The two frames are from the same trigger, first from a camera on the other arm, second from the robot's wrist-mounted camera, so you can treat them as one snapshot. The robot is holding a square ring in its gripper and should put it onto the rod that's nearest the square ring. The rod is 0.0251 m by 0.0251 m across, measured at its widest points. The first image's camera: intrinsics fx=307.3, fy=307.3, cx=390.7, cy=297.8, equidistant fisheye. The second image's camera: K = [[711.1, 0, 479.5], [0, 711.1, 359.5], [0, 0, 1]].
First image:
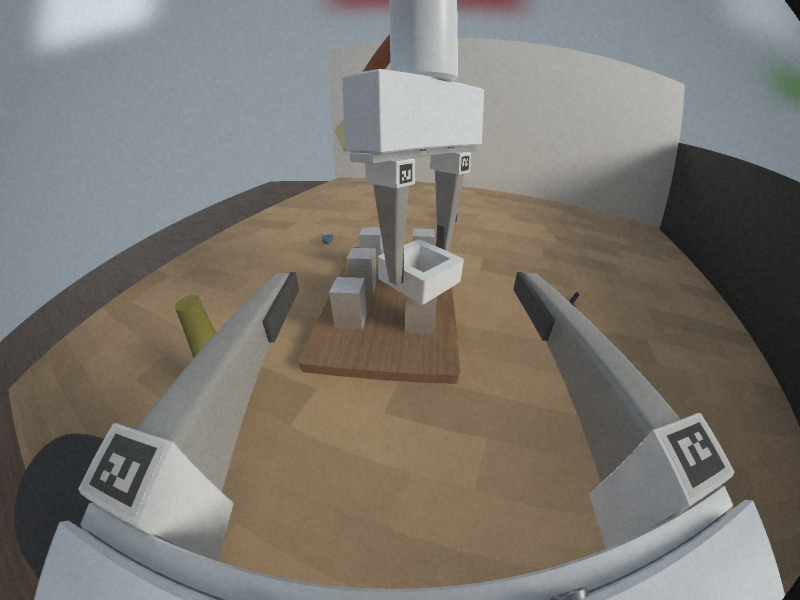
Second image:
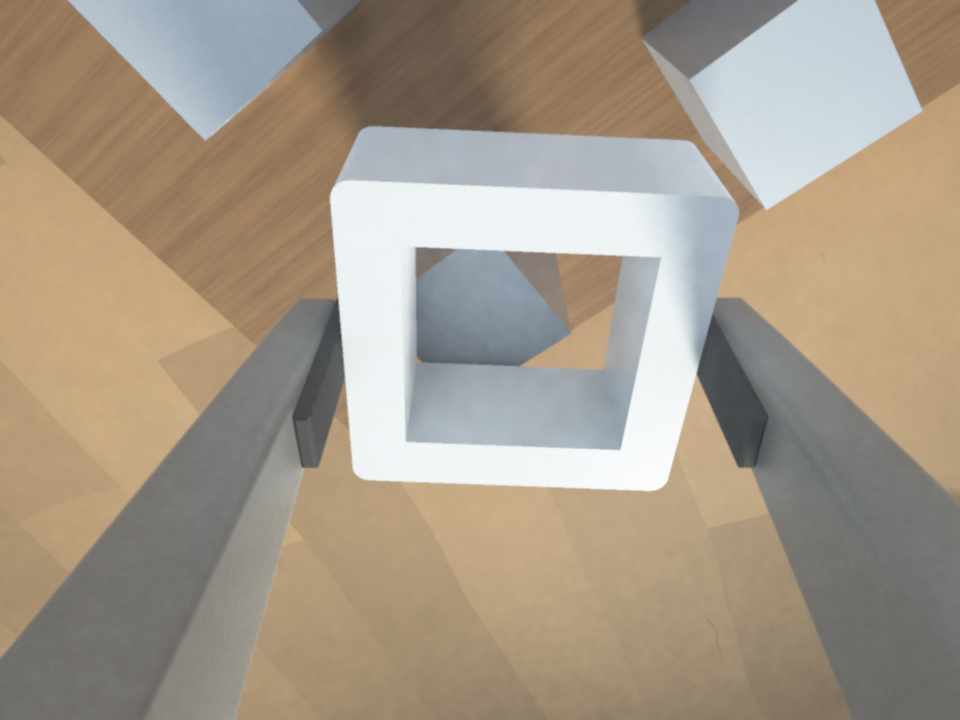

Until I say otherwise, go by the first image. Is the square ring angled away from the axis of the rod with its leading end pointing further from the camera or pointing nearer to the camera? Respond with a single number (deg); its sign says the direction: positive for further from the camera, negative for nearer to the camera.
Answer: 2

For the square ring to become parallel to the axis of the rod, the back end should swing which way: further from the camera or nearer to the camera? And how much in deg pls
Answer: 2 deg further
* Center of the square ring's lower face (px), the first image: [419, 279]
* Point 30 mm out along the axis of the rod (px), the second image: [469, 428]
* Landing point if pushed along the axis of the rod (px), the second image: [516, 280]
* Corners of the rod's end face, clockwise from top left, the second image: [372, 311], [485, 228], [571, 333], [461, 403]
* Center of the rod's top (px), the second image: [472, 322]
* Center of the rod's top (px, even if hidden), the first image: [421, 288]

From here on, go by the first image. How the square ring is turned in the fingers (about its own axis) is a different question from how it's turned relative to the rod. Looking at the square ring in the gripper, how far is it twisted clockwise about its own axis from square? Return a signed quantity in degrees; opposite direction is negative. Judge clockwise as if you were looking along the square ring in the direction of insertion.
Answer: 3

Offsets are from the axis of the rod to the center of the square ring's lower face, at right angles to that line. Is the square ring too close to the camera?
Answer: No.

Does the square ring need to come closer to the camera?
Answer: Yes.
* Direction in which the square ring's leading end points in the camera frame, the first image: [-0.02, 0.81, 0.58]
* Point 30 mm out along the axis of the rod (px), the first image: [423, 255]
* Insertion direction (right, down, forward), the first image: [0.01, 0.83, 0.55]

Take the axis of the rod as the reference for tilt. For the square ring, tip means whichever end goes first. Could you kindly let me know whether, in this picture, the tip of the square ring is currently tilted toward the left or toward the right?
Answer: The tip is tilted toward the left.
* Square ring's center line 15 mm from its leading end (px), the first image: [421, 264]
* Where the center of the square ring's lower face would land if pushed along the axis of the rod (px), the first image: [419, 281]
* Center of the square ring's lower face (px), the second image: [516, 284]

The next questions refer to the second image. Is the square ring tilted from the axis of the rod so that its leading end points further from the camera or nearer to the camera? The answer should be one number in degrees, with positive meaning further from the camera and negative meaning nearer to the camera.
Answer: -3

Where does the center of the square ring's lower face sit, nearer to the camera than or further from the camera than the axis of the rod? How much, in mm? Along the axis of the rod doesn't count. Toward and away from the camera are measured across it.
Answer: 8 mm nearer

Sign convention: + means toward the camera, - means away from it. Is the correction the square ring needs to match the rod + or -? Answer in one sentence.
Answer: The correction is -.
